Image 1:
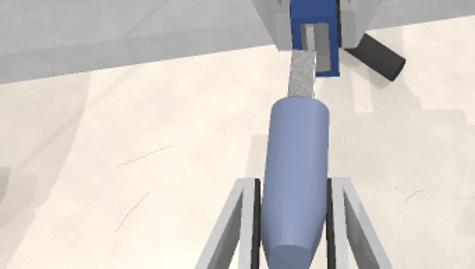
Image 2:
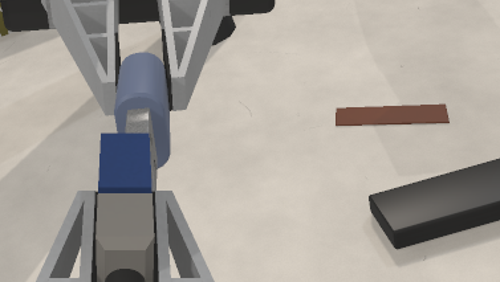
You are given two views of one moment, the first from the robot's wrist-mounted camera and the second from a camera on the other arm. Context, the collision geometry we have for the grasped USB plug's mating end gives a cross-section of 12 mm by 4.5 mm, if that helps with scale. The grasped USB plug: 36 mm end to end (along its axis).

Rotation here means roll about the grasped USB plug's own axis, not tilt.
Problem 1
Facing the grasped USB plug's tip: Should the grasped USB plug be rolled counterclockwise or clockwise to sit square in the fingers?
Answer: clockwise
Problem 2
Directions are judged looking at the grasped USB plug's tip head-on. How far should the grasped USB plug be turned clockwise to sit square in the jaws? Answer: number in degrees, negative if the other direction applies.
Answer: 4
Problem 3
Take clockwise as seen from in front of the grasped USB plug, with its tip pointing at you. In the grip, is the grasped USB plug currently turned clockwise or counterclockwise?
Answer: counterclockwise
